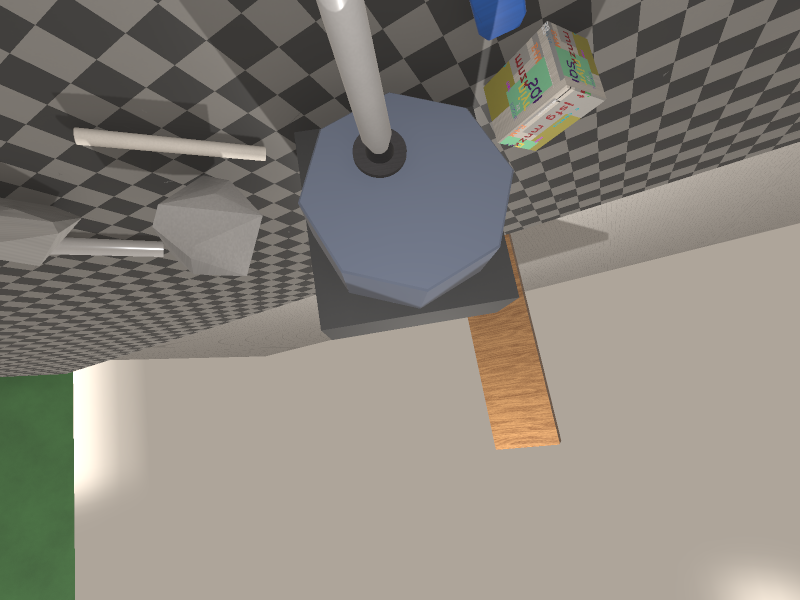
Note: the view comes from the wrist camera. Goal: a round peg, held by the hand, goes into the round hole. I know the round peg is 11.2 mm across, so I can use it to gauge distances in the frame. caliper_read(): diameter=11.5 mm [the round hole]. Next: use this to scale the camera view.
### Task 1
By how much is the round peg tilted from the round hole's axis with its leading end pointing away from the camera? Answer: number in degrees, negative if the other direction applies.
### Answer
-4
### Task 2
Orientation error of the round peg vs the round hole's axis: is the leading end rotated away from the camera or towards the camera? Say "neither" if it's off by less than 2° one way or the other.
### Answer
towards
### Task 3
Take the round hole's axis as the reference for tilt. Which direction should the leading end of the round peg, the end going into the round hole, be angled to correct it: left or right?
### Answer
left
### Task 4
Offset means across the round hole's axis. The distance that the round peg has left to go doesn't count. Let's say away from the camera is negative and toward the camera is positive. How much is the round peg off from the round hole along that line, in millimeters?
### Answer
+3 mm
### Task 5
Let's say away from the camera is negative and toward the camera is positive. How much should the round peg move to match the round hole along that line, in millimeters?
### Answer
-3 mm
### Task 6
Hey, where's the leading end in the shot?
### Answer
[379, 146]
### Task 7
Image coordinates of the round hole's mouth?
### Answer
[379, 150]
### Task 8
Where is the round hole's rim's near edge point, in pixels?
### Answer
[380, 163]
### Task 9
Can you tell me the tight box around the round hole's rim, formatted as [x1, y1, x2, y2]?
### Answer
[365, 137, 394, 163]
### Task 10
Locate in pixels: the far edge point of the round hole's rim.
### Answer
[379, 137]
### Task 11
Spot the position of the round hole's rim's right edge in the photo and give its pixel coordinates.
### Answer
[394, 150]
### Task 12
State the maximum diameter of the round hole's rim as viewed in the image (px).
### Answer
29 px
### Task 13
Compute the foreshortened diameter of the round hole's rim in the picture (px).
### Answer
26 px
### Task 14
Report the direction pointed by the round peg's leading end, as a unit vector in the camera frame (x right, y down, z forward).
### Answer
[0.14, 0.26, 0.95]
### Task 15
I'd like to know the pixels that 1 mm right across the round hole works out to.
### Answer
2.5
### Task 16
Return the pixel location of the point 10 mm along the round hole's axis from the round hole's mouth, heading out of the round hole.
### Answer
[379, 135]
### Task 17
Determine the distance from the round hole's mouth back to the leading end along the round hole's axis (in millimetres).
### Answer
7 mm
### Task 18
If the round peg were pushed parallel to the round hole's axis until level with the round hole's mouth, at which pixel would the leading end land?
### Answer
[379, 157]
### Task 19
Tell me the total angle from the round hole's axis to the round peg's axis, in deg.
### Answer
9°
